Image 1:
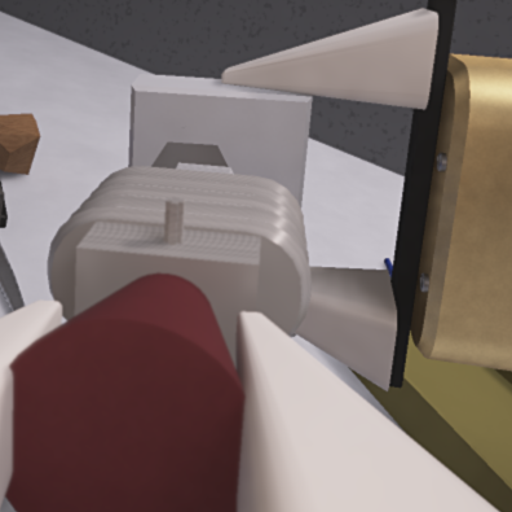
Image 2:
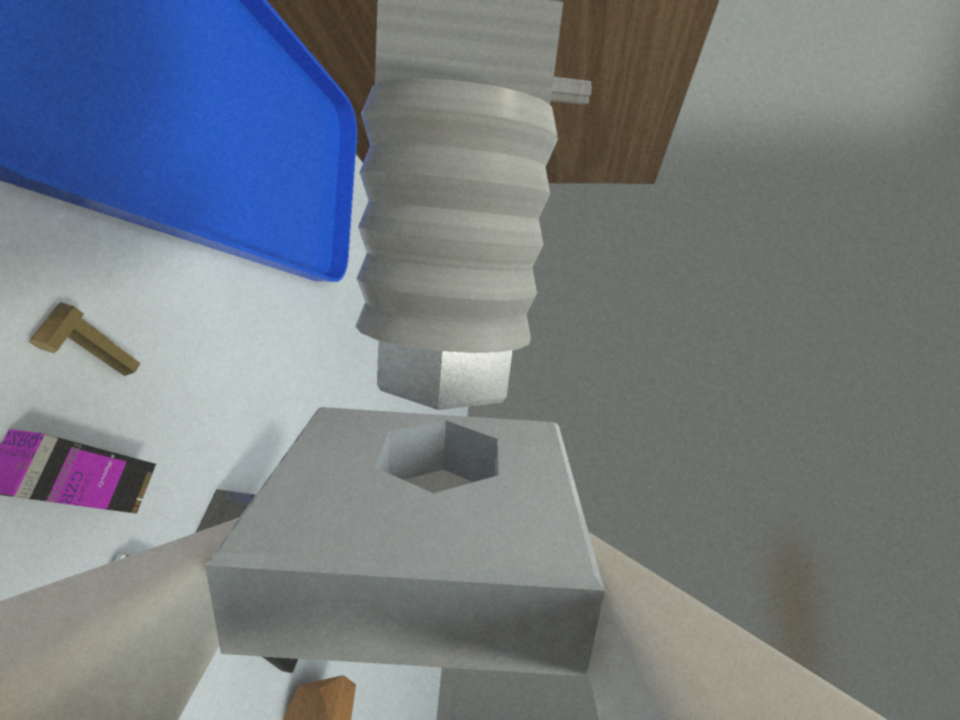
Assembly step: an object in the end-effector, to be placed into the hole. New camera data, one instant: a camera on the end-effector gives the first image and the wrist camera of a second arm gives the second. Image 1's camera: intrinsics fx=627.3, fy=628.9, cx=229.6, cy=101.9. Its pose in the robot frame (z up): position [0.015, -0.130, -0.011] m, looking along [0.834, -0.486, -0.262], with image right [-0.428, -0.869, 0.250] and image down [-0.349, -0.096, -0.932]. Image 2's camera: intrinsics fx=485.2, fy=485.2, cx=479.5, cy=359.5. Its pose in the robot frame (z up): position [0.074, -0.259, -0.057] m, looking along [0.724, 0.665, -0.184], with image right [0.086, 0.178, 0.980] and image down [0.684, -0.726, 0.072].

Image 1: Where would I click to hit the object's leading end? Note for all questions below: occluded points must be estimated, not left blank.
(202, 206)
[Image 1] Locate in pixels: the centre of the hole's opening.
(190, 184)
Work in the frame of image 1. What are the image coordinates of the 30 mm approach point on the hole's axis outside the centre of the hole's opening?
(183, 227)
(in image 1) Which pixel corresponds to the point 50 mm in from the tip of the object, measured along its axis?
(170, 300)
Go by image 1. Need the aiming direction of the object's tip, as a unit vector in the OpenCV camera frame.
[0.07, -0.17, 0.98]
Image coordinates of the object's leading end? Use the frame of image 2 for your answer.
(444, 384)
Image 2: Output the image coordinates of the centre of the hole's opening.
(440, 452)
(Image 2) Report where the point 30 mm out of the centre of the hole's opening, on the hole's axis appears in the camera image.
(446, 312)
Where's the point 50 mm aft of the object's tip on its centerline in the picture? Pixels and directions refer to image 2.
(469, 86)
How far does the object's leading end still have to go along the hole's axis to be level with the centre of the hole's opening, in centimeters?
1.71 cm
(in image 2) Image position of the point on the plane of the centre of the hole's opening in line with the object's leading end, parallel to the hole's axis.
(440, 463)
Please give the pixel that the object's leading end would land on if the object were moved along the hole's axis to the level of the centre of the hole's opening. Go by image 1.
(204, 183)
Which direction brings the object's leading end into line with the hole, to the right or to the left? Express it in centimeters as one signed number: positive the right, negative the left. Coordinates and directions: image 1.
-0.40
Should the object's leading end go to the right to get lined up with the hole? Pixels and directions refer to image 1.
No
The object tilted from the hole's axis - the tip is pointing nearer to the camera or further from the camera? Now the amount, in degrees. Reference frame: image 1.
Further, 2°
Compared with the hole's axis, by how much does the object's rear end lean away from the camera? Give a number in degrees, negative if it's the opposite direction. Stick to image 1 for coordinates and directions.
-2
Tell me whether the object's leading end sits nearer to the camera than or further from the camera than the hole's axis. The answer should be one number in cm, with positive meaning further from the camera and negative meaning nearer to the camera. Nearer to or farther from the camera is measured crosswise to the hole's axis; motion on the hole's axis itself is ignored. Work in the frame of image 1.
-0.07
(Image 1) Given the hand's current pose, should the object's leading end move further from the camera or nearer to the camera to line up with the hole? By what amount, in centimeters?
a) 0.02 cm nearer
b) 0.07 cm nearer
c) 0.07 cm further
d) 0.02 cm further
c
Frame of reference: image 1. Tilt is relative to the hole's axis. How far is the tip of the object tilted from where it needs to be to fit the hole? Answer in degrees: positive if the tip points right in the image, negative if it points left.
+5°
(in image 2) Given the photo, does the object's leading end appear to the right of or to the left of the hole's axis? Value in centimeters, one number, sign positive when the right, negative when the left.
0.02
